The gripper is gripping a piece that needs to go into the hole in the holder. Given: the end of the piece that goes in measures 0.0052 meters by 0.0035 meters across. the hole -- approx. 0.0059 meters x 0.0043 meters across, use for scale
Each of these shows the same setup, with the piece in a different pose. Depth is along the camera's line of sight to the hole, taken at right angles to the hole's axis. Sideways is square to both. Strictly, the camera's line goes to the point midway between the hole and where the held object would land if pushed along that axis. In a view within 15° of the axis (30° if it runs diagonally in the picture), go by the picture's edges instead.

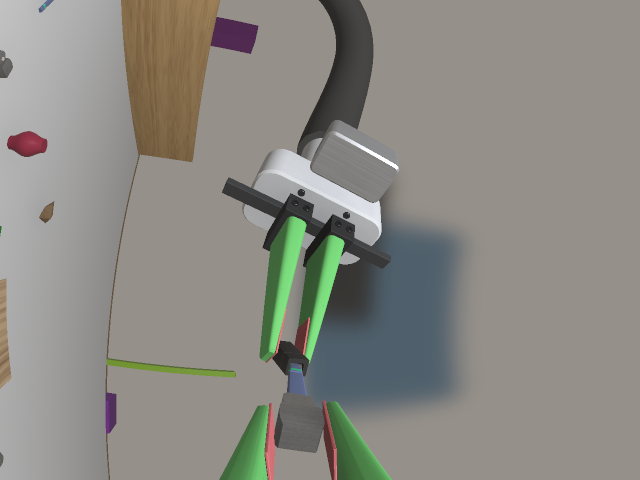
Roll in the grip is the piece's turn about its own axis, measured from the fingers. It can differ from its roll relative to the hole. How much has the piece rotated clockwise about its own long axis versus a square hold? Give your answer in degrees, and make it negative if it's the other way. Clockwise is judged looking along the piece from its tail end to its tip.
14
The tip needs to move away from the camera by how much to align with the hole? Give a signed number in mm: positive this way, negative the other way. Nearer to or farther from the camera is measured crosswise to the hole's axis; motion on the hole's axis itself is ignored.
2.2
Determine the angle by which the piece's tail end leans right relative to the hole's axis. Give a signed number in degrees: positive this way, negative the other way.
-13
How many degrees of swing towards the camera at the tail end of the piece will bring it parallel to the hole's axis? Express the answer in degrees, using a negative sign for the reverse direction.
-16
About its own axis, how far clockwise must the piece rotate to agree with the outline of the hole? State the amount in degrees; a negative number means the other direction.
2
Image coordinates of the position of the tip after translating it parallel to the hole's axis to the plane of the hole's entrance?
[293, 365]

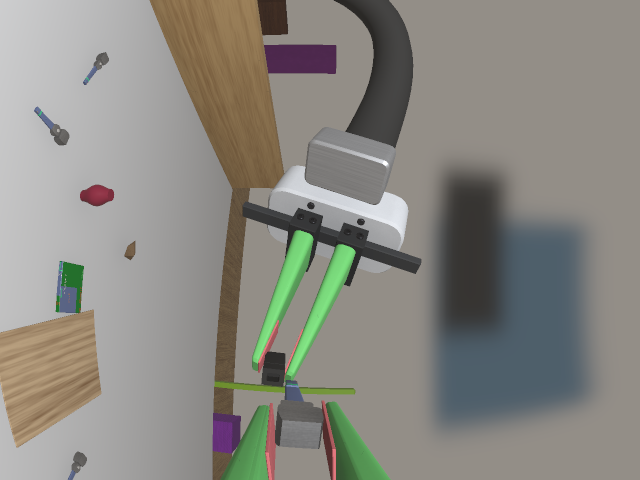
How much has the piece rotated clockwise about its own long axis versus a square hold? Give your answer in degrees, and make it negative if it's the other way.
9
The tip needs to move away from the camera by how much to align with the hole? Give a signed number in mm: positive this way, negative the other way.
-0.7
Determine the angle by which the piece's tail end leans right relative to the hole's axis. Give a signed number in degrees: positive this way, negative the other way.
2
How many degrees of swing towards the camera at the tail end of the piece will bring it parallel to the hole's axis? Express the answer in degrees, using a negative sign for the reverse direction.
-10
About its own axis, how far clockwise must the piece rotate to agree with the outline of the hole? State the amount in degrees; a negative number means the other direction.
0
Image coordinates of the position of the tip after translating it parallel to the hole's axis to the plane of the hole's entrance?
[291, 379]

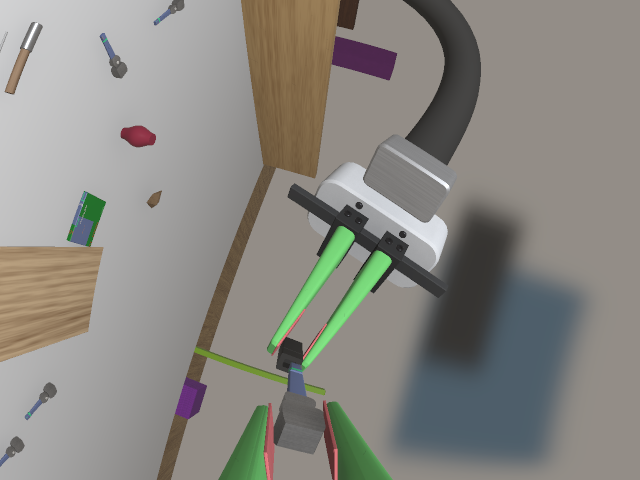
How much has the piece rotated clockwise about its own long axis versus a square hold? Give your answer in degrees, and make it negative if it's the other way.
21
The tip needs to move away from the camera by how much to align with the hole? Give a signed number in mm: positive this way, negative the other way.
0.6
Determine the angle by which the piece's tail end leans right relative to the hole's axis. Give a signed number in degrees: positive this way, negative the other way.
2
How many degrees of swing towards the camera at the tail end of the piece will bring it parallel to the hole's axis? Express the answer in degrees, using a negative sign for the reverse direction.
-2
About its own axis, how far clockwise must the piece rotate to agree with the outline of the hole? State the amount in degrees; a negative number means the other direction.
3
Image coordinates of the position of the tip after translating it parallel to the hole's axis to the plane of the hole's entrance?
[295, 363]

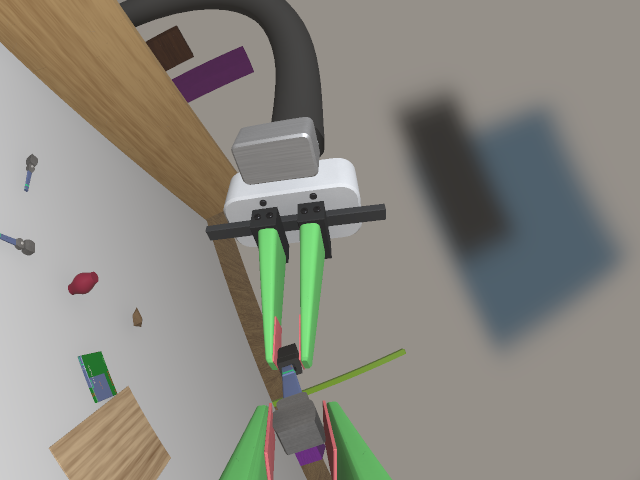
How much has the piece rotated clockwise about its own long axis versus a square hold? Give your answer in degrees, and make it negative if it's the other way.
-17
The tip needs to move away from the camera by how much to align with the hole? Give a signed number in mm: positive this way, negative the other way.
4.1
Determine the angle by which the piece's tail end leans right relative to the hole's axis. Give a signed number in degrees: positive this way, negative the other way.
2
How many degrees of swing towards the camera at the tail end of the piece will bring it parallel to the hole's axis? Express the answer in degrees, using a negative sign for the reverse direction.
-1
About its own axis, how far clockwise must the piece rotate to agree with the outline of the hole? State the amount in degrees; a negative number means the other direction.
1
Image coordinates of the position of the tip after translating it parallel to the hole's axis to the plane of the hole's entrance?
[287, 360]

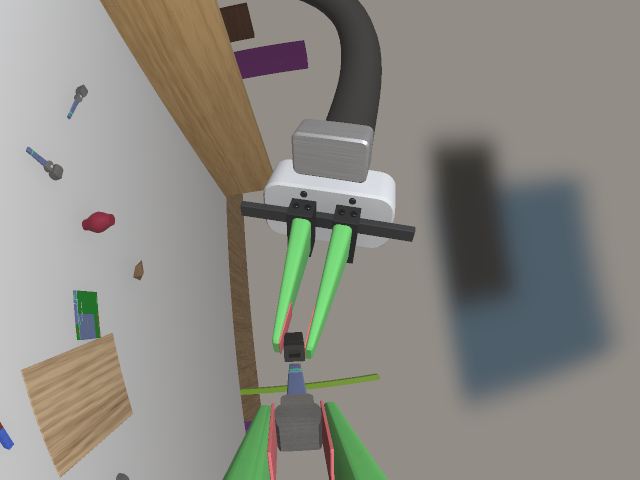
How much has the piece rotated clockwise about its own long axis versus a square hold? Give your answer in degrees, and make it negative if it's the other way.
0
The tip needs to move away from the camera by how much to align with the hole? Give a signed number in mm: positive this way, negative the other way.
0.0
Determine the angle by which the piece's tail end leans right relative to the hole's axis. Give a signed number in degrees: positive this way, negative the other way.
0
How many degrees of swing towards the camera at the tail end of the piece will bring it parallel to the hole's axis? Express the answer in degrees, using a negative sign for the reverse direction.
0
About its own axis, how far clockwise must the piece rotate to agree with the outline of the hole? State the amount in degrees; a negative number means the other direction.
0
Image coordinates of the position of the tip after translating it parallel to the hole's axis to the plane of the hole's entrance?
[294, 353]

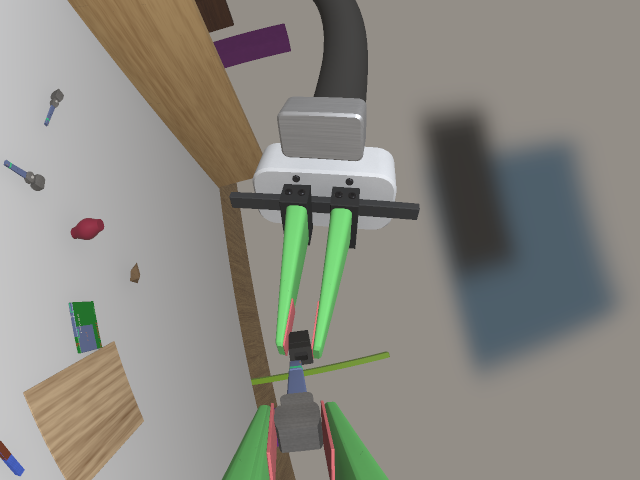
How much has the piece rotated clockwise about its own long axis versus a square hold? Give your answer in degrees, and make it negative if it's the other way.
-4
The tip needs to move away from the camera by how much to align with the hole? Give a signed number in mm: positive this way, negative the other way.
-2.3
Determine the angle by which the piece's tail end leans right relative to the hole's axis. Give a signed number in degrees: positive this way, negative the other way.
-1
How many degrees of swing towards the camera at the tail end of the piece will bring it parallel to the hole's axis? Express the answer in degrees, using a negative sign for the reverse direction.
-1
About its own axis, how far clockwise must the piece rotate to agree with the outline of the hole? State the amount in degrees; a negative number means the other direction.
-1
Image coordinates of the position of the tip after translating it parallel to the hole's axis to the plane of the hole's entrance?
[295, 361]
